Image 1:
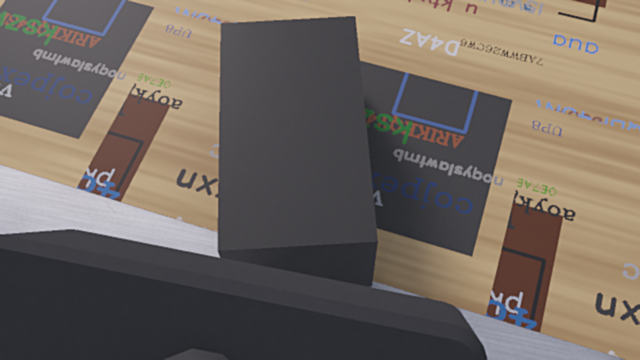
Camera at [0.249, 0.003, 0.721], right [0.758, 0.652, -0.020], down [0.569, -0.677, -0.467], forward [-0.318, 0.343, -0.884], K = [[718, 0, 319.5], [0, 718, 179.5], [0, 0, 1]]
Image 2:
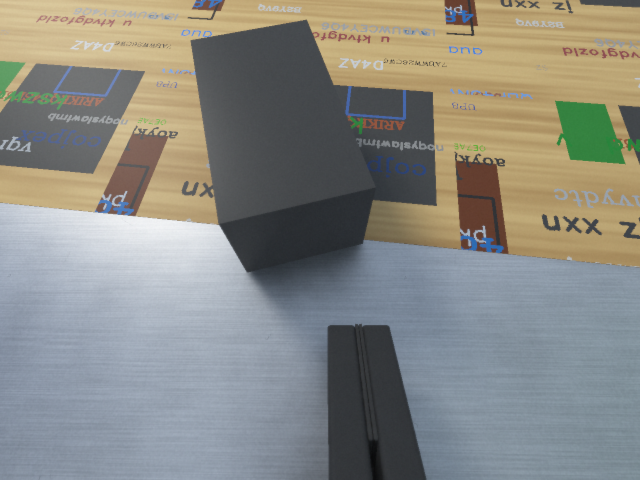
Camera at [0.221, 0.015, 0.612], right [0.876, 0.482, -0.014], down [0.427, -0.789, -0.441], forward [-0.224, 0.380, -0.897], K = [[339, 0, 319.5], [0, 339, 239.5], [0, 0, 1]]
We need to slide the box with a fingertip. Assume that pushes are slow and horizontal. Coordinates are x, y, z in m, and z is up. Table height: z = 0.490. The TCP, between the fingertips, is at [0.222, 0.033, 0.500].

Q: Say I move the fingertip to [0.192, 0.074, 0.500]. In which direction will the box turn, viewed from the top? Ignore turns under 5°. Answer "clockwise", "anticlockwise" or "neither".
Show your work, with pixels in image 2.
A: The push goes from [356, 352] to [334, 214].
In image 2, it goes mostly up.
The center of mass is at [277, 143]. Projected to the push's height, it's at [280, 159].
The push's line passes right of the center of mass.
Pushing up, right of the center of mass, turns it counterclockwise.
Answer: anticlockwise
